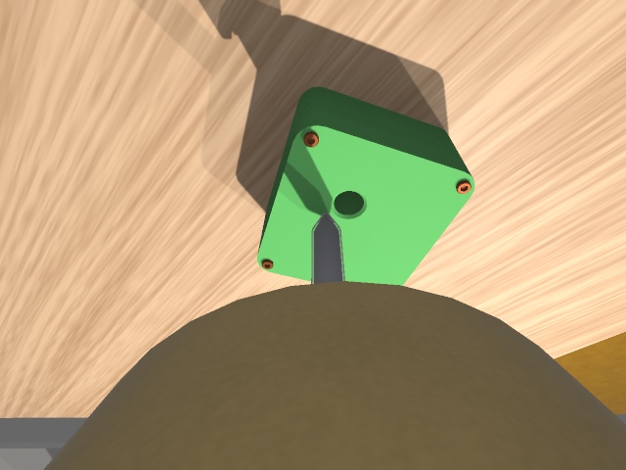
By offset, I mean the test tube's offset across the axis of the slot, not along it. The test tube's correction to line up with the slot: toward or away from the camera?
Toward
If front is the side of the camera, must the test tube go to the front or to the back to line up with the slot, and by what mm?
To the front, 4.2 mm.
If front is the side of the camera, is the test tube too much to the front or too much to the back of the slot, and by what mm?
Too much to the back, 4.2 mm.
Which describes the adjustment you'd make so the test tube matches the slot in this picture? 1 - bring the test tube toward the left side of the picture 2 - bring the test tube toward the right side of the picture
2
